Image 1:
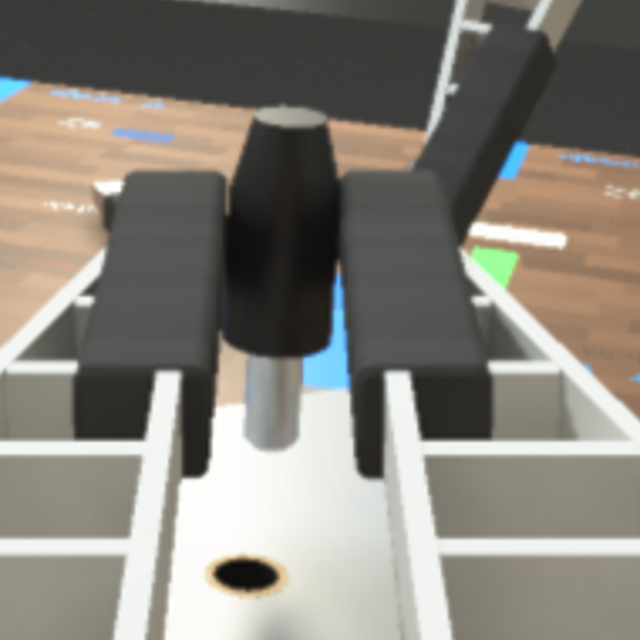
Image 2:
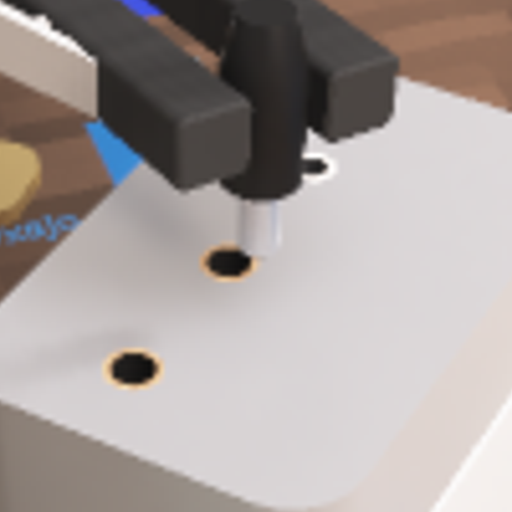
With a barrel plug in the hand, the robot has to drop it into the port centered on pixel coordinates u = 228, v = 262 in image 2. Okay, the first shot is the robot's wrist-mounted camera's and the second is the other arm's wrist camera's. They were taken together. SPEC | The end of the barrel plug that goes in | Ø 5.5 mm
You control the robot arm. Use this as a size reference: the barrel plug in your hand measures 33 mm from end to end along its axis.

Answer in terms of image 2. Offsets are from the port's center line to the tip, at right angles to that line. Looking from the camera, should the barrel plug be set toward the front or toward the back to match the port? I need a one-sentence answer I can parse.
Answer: It should be set toward the back.
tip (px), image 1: x=270, y=444
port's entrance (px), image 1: x=246, y=575
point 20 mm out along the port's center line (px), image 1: x=258, y=372
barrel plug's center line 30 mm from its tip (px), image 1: x=288, y=146
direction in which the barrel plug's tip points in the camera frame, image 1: [-0.06, 0.98, 0.17]
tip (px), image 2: x=258, y=248
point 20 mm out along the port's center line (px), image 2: x=230, y=132
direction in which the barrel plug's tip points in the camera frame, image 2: [-0.01, 0.62, 0.78]
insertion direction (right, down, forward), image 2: [-0.01, 0.62, 0.78]
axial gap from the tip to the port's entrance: 9 mm
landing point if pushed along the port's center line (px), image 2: x=256, y=303
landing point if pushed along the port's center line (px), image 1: x=264, y=528
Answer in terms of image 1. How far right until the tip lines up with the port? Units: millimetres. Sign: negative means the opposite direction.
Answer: -2
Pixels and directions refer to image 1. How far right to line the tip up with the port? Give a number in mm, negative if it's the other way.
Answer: -2
